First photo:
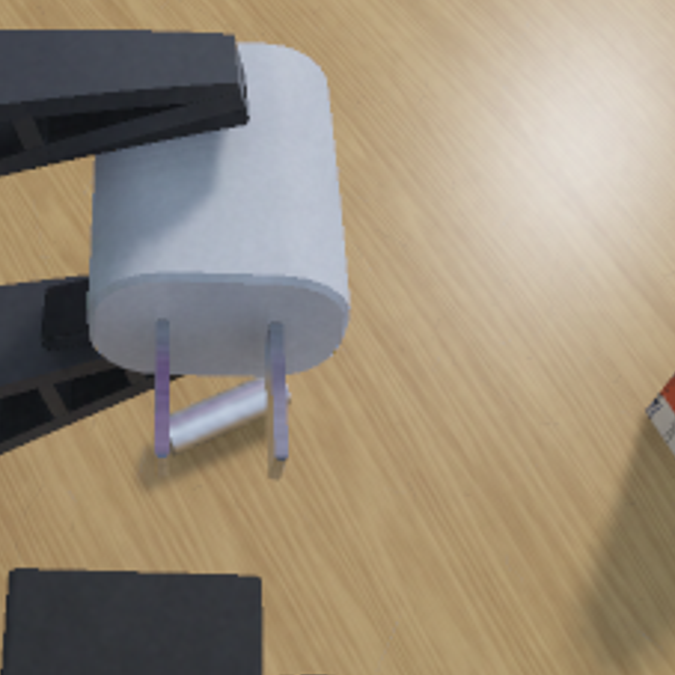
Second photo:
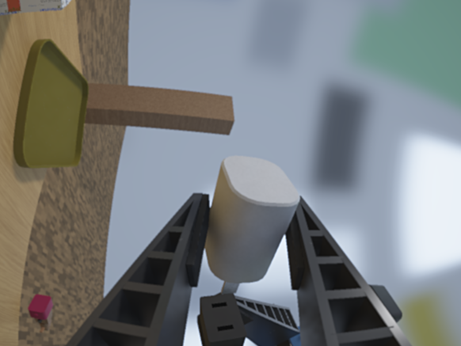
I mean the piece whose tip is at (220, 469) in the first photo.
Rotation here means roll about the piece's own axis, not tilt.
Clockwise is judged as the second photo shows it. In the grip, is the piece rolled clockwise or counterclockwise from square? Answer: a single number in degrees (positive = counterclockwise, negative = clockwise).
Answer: +16
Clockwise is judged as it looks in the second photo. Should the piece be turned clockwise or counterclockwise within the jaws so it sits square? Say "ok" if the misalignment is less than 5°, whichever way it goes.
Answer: Clockwise
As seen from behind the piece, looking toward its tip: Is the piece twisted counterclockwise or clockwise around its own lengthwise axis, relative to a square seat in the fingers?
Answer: Counterclockwise
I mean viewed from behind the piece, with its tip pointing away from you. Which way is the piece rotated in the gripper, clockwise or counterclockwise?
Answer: Counterclockwise
